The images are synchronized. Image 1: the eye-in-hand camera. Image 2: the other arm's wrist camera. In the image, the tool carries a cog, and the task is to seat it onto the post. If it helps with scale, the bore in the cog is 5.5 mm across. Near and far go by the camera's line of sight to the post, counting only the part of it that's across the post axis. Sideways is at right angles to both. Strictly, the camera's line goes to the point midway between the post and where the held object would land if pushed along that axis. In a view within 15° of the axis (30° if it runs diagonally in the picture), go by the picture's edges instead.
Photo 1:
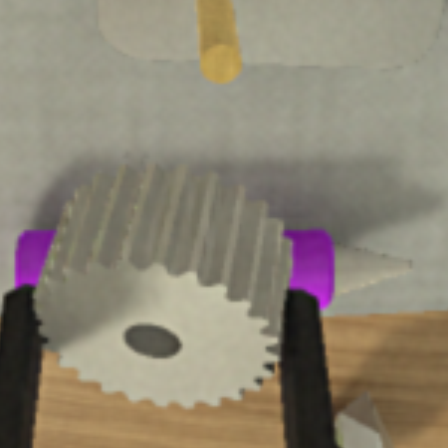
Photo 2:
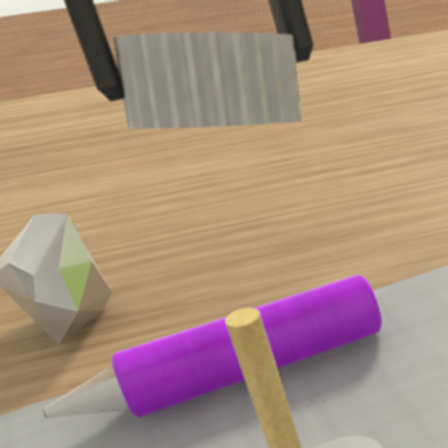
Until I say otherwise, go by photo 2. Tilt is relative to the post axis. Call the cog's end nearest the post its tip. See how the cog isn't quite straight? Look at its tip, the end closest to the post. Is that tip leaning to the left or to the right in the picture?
Left
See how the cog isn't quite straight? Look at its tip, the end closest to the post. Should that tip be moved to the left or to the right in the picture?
Right
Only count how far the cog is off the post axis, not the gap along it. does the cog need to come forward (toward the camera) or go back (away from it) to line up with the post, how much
forward, 7.9 mm
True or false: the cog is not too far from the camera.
False
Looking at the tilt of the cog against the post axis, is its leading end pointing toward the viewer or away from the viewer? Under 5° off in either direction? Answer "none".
Toward
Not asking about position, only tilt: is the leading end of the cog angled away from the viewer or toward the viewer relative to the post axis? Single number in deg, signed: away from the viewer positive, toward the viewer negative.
-15
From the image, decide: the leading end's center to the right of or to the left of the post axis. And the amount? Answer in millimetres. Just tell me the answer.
Right, 4.9 mm
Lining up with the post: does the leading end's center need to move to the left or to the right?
Left
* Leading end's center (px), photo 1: (176,245)
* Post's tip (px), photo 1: (221,64)
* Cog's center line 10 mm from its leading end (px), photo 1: (156,325)
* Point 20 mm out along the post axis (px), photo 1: (230,145)
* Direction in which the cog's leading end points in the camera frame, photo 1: [0.20, -0.57, 0.80]
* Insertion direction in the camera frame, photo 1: [0.02, -0.36, 0.93]
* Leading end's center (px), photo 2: (217,123)
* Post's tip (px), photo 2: (242,317)
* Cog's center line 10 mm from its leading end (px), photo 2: (208,51)
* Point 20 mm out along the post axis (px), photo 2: (203,197)
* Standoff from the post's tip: 27.2 mm
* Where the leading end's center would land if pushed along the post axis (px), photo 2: (266,285)
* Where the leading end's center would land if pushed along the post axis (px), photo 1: (174,118)
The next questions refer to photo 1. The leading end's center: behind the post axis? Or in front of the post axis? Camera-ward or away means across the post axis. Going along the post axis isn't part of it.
Behind
